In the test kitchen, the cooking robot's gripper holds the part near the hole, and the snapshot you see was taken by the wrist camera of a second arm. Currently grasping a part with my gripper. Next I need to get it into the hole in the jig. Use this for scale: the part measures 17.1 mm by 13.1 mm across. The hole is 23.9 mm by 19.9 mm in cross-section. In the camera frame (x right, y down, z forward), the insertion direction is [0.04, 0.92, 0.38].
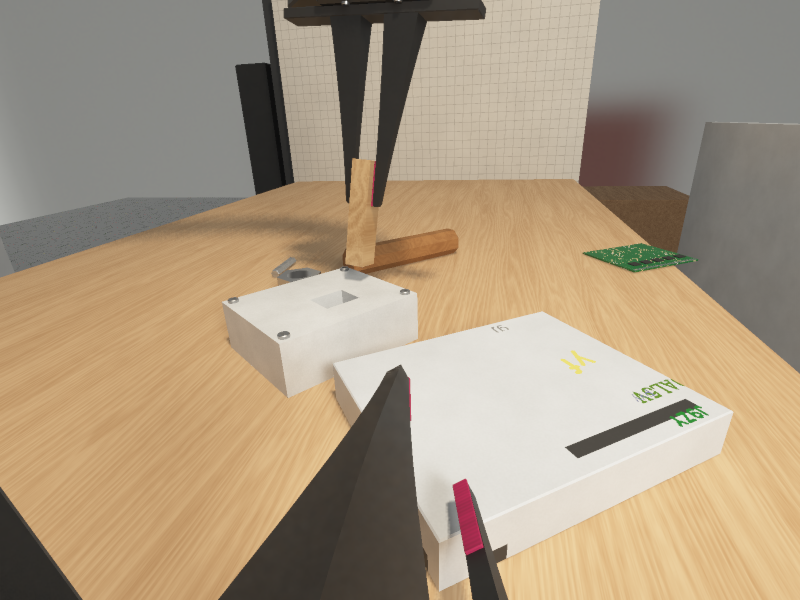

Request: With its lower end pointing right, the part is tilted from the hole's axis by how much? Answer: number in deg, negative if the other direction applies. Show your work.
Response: Lower end at (359, 264)
50 mm back along its center line: (365, 190)
If it were straight, that would be at (354, 190)
The difference has a component of 11.5 px right
At about 1.53 px/mm, that's 11.5 / 1.53 = 7.5 mm
Its upper end leans asin(7.5 / 50) = 9° that way, so its lower end points left
Answer: -9
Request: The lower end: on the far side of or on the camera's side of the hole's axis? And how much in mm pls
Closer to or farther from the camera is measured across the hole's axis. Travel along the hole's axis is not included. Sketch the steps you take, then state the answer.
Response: Lower end at (359, 264), hole at (334, 298)
Gap along the axis ≈ 11.0 mm
Pushed straight in, it lands at (360, 278)
Its miss has a component of 17.6 px away from the camera
Scale that way ≈ 0.53 px/mm
Offset = 17.6 / 0.53 = 33.2 mm
Answer: 33.2 mm to the far side
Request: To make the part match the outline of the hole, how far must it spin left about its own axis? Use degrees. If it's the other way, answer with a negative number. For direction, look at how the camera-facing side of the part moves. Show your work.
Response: Across its lower end, its midline runs from (351, 262) to (368, 265)
Matched to the hole, that would run from (354, 262) to (365, 266)
So it's rolled about 25° right
Answer: 25
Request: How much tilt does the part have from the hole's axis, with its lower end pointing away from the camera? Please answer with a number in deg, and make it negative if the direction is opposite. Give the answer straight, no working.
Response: -6
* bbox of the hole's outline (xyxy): [309, 289, 359, 308]
